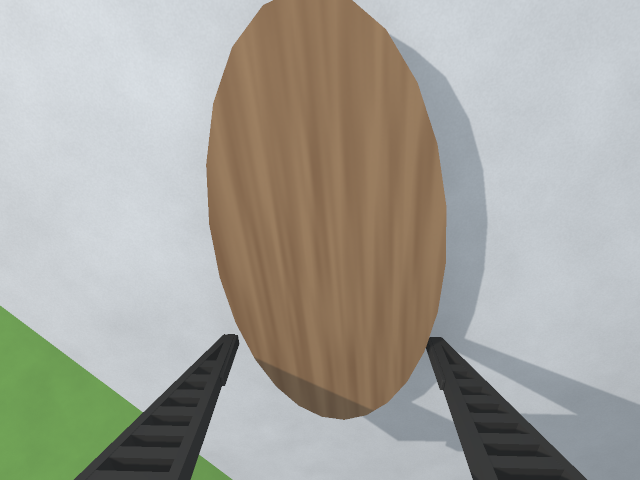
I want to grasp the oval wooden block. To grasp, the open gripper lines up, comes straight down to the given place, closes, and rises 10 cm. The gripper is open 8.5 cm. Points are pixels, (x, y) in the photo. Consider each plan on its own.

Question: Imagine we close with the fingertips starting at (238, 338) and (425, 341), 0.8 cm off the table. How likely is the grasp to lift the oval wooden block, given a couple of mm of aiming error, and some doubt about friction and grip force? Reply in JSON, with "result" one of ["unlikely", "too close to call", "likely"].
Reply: {"result": "likely"}

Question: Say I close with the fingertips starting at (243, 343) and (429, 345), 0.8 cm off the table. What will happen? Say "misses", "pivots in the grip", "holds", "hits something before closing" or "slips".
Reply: holds

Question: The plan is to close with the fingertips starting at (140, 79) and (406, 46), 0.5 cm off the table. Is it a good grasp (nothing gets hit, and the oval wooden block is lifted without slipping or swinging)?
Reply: No.

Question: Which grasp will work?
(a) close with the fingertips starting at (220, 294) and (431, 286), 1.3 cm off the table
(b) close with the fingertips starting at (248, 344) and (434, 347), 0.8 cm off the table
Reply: (b)

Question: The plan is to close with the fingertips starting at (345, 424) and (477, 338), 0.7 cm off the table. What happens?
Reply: The fingers miss it, and close on air.

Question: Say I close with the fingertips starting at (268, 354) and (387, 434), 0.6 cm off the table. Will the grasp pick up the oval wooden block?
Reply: No
